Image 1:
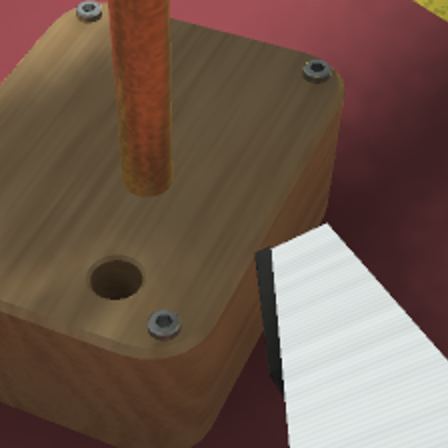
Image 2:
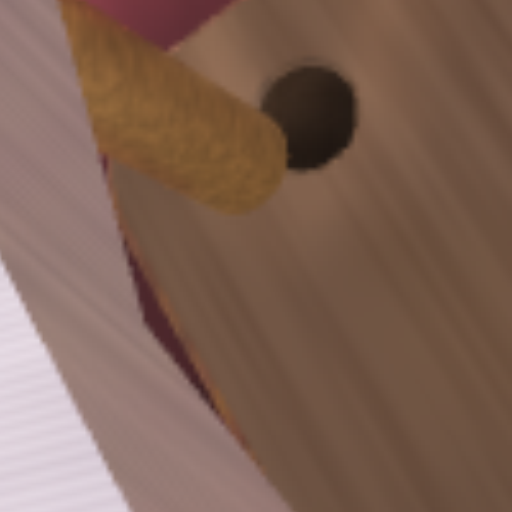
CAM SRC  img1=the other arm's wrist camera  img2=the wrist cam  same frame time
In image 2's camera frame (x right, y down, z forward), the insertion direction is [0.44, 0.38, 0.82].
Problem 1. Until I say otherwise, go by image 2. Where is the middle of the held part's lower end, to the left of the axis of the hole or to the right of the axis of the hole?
Right

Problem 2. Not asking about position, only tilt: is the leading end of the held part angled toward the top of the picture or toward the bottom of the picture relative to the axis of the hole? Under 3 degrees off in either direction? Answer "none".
none

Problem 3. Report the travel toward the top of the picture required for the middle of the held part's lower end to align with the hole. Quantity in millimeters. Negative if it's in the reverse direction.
+7

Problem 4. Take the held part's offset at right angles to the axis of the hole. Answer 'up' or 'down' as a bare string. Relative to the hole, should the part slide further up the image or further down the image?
up
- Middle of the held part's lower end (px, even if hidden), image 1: (147, 182)
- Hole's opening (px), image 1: (116, 277)
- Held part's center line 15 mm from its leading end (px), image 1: (142, 82)
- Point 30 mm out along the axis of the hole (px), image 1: (97, 84)
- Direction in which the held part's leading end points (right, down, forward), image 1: [0.03, 0.49, 0.87]
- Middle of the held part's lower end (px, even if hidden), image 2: (244, 165)
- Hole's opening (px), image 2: (303, 115)
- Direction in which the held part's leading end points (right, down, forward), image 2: [0.47, 0.39, 0.79]
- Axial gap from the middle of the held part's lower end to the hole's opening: 12 mm
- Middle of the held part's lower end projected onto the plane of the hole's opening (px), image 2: (323, 211)
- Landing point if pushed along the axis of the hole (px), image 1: (151, 250)

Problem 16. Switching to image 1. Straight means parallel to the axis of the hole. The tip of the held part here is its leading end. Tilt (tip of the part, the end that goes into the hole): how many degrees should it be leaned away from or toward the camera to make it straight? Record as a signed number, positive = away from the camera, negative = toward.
-2°

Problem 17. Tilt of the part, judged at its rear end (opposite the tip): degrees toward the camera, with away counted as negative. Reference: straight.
2°

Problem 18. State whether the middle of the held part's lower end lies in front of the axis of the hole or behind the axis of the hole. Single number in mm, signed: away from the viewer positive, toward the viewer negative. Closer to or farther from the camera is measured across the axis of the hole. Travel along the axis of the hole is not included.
+5
